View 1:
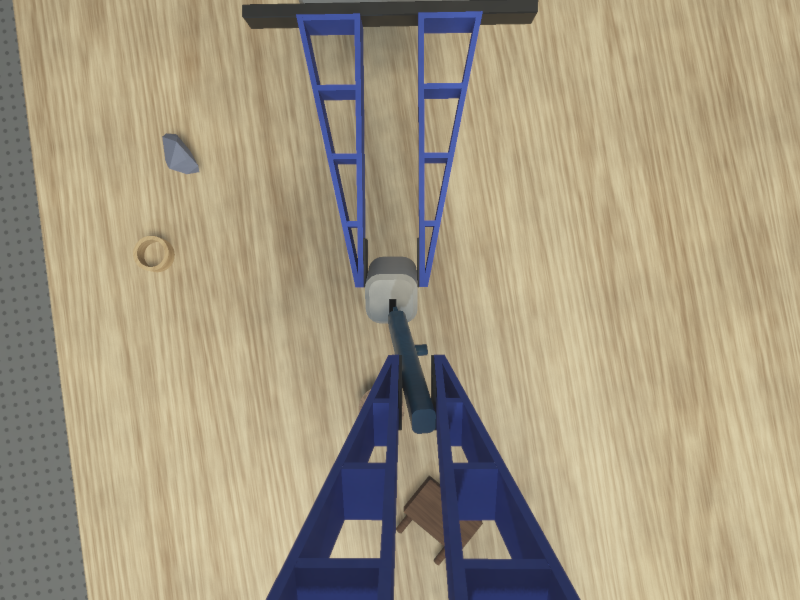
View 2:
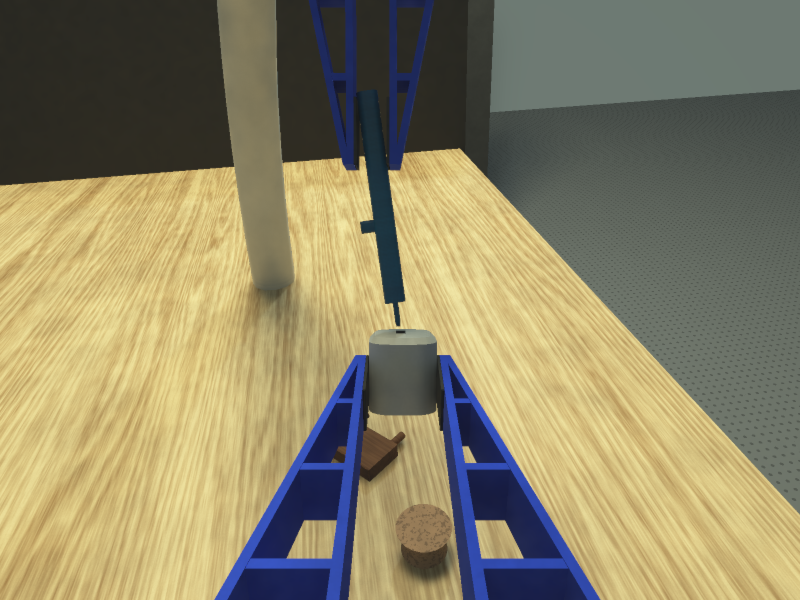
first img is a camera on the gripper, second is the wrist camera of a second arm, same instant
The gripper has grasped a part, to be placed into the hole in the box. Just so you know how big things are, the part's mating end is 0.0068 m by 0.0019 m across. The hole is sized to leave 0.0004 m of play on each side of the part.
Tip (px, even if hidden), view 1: [394, 312]
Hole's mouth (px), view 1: [392, 307]
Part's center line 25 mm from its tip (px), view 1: [401, 337]
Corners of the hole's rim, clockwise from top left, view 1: [389, 300], [395, 300], [395, 315], [390, 315]
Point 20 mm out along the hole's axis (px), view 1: [391, 326]
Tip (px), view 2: [398, 325]
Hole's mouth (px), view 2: [400, 331]
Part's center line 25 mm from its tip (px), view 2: [389, 257]
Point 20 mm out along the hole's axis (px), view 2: [400, 276]
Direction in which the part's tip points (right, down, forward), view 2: [0.13, 0.99, 0.07]
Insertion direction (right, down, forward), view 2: [0.00, 1.00, 0.07]
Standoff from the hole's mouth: 2 mm
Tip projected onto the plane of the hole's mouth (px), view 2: [398, 331]
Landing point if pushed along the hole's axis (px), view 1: [394, 310]
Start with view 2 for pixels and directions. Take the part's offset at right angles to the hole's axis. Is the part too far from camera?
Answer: Yes
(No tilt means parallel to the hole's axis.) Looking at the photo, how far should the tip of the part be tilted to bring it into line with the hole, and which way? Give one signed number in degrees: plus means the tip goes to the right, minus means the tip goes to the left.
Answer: -8°
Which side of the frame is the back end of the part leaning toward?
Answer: Left
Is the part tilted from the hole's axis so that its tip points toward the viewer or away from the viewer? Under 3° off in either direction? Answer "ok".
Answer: ok
